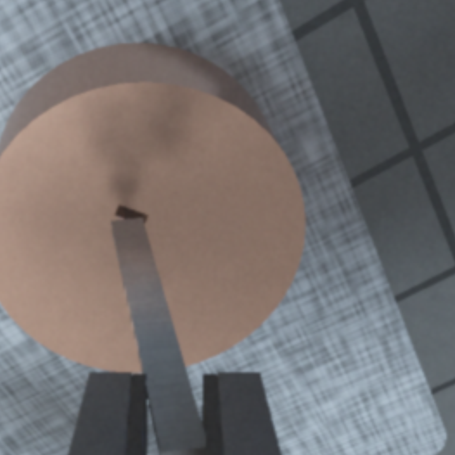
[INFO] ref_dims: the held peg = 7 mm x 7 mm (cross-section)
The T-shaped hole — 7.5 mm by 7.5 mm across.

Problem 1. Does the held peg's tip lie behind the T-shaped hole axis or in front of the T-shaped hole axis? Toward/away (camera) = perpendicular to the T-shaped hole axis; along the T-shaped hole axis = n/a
In front

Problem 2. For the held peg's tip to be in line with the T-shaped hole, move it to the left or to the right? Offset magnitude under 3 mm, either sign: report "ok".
ok

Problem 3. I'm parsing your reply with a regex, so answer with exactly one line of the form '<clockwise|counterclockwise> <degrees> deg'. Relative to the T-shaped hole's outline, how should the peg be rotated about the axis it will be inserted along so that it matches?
clockwise 24 deg

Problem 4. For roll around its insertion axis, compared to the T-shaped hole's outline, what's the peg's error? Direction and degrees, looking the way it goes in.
Counterclockwise 24°

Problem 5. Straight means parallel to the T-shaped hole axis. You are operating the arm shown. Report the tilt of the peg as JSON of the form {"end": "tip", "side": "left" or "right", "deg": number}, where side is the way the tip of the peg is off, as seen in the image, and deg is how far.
{"end": "tip", "side": "left", "deg": 5}

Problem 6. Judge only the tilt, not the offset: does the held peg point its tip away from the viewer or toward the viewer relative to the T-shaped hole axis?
Toward

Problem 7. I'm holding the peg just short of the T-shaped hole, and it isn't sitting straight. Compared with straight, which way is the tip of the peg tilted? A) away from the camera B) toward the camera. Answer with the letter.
B

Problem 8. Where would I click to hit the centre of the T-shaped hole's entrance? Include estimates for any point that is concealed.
[128, 223]

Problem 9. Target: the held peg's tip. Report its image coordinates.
[127, 233]

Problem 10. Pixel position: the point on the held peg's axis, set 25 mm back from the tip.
[143, 297]

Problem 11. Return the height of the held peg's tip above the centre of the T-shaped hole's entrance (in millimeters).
9.4

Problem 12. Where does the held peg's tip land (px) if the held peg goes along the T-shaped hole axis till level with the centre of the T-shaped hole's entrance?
[126, 214]

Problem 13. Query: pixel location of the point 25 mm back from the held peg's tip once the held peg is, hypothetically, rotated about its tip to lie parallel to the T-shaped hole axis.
[131, 294]

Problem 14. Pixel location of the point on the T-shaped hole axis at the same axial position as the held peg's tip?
[129, 243]
